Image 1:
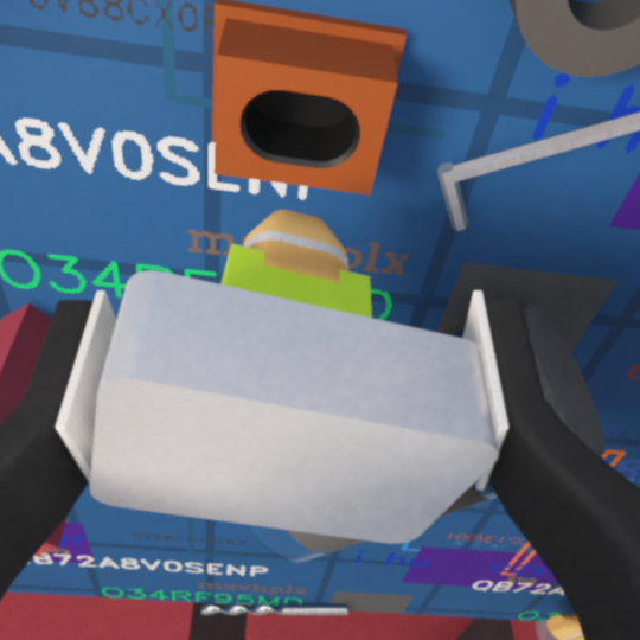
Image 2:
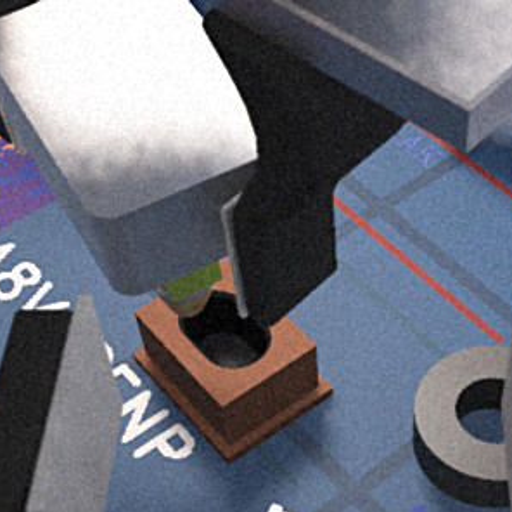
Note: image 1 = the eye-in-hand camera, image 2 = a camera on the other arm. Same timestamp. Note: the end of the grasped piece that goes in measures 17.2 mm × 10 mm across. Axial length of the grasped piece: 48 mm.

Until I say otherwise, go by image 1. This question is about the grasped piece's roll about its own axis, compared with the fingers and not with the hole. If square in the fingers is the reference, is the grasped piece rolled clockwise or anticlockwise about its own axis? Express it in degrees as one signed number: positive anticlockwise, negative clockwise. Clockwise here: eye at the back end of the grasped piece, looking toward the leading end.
-18

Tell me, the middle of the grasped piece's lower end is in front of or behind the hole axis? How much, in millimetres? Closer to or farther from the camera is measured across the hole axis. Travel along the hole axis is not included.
Behind, 7.9 mm

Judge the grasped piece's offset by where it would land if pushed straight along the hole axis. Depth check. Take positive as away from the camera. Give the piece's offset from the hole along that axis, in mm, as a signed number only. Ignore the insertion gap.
+7.9

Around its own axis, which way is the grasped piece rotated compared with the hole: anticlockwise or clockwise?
Clockwise

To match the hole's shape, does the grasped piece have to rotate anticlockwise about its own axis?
Yes

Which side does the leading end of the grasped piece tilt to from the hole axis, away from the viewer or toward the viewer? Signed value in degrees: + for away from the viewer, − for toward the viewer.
-2
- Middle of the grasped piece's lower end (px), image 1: [297, 227]
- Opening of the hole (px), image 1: [300, 131]
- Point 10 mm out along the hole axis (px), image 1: [298, 163]
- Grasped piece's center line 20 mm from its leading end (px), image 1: [293, 314]
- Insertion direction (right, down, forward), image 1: [0.00, -0.77, 0.64]
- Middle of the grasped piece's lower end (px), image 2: [182, 295]
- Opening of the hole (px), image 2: [224, 328]
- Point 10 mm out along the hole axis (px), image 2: [218, 294]
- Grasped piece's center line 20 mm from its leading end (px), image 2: [162, 217]
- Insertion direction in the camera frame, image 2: [-0.01, 0.56, 0.83]
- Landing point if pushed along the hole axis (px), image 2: [194, 352]
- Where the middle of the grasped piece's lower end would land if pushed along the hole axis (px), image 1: [300, 170]

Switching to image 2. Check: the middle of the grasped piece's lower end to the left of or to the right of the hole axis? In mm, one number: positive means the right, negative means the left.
-6.6

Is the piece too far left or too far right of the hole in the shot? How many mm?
Left, 6.6 mm

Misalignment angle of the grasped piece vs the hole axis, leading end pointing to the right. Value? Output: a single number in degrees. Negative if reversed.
+1
